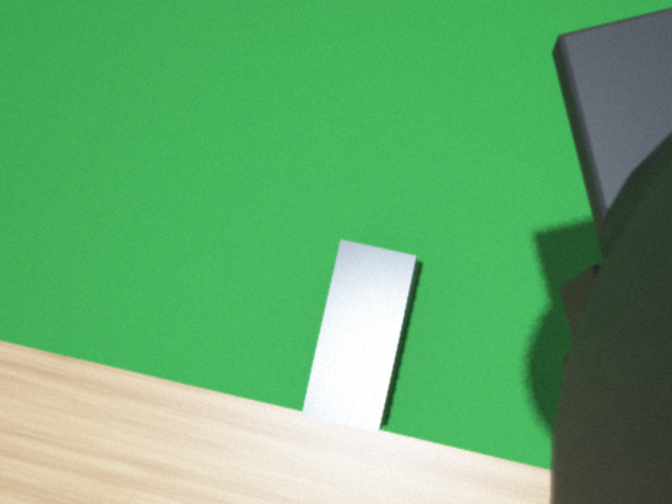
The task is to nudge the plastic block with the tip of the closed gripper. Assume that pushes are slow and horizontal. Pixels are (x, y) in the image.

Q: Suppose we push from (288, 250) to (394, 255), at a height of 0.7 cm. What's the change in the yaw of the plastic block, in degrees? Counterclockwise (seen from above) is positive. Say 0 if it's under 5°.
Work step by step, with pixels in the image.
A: In the image, it goes mostly right.
The center of mass is at (362, 336).
The push's line passes above the center of mass.
Pushing right, above the center of mass, turns it clockwise.
Answer: -38
